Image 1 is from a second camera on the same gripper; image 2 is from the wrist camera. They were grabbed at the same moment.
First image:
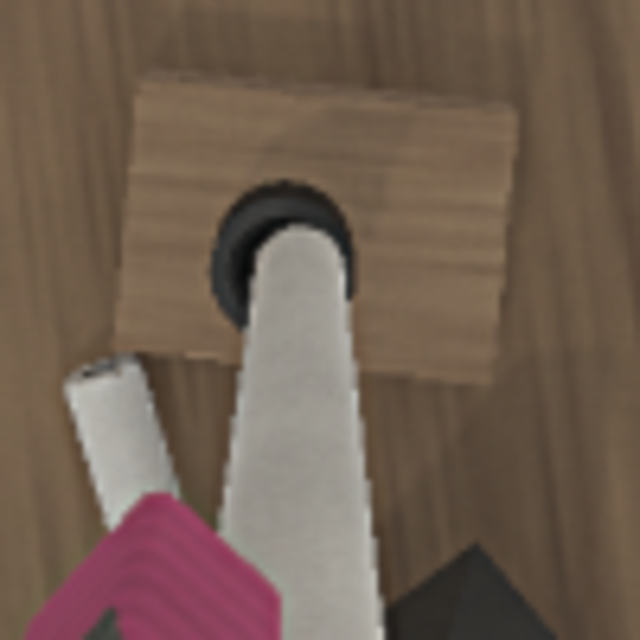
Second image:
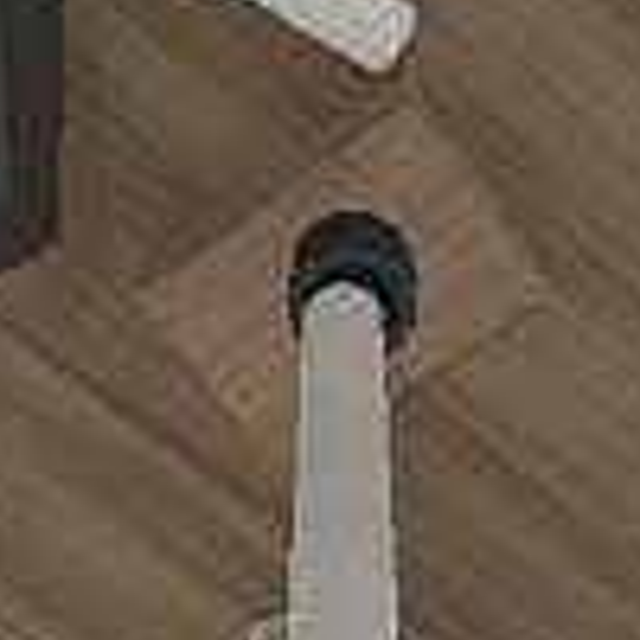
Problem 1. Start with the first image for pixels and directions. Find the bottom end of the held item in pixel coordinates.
(299, 270)

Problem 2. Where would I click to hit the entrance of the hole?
(282, 271)

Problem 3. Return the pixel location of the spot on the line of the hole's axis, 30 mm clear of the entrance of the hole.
(279, 333)

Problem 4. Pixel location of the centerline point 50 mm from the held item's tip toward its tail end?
(297, 387)

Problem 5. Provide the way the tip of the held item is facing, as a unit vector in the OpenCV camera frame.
[0.02, -0.01, 1.00]

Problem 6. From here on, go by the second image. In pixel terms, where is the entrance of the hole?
(352, 306)

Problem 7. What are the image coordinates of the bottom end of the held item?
(343, 320)

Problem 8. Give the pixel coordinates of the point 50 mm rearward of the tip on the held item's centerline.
(343, 510)

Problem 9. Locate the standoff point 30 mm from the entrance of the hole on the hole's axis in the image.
(354, 408)

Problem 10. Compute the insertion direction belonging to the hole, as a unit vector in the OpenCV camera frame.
[0.00, -0.41, 0.91]

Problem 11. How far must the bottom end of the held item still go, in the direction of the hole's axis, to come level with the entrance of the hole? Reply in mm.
1.0 mm

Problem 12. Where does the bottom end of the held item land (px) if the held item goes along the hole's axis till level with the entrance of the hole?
(343, 317)

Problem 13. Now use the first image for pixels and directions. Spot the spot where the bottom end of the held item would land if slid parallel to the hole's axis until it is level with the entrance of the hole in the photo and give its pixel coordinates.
(299, 269)

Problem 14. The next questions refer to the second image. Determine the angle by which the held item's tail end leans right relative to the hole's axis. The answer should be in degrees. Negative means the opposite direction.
0

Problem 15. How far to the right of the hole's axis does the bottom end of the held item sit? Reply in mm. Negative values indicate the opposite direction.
-1.3

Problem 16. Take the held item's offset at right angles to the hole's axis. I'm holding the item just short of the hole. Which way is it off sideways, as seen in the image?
Left.

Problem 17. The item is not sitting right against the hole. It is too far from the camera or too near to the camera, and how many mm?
Too far from the camera, by 1.6 mm.

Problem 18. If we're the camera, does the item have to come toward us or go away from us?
toward us

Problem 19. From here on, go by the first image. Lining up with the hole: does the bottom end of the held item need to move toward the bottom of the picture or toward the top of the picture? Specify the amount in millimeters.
Down, 0.3 mm
